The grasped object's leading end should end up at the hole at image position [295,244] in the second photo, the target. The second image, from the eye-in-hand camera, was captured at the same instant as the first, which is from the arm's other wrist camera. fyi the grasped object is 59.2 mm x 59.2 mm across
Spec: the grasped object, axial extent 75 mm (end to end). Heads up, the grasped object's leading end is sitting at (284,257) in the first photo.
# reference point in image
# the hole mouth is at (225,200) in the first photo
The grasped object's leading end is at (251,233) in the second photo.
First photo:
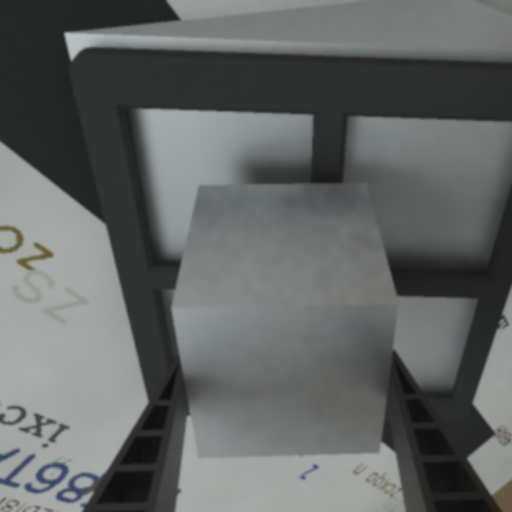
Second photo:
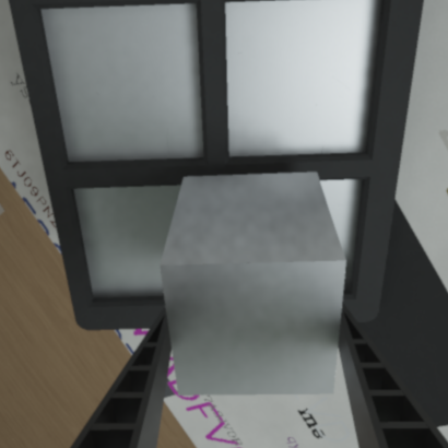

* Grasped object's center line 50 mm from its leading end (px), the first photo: (286,337)
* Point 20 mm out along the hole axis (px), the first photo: (219,228)
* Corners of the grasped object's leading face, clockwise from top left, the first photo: (198,184), (366,183), (356,318), (215,321)
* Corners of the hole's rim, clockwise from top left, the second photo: (230,185), (365,180), (352,296), (232,299)
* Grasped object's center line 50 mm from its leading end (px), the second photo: (252,293)
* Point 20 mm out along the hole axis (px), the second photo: (300,262)
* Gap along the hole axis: 16 mm
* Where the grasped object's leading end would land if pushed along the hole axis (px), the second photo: (249,219)
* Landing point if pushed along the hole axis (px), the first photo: (286,234)
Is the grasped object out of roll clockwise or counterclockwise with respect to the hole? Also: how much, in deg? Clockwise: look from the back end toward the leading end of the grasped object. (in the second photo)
Counterclockwise, 1 degree
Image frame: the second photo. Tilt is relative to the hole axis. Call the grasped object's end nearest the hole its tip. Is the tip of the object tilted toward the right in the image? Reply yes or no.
yes
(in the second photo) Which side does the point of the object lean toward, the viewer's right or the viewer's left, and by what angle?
The viewer's right, 4°
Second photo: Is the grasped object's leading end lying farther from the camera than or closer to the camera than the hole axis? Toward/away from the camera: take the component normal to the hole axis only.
Closer
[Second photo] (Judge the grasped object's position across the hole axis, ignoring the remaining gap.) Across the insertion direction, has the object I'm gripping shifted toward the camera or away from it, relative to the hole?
It has shifted toward the camera.
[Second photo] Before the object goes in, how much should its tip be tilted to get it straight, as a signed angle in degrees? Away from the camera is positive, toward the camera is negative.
+3°
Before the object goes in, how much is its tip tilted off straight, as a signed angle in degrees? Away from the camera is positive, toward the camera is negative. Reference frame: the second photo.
-3°
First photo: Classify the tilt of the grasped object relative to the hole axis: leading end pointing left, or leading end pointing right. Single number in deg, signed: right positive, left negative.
-2
